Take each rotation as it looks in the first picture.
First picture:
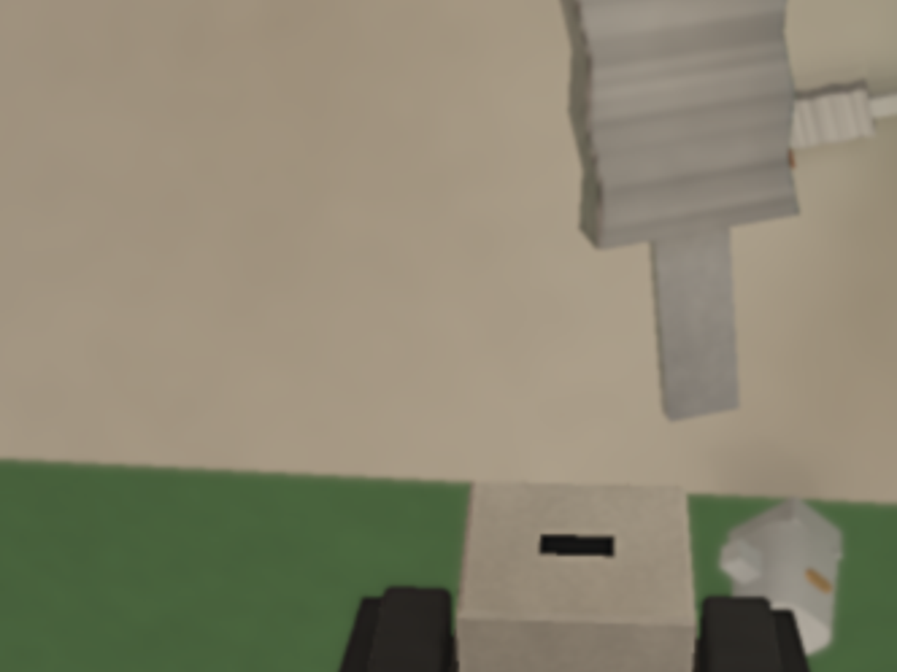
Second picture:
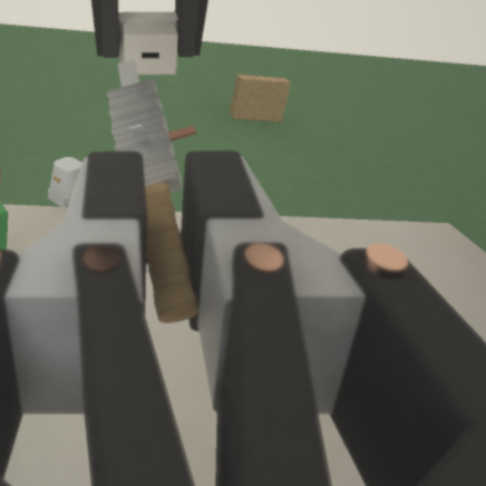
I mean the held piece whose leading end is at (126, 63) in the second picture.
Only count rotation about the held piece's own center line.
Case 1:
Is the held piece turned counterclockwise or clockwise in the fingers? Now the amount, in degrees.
Counterclockwise, 16°
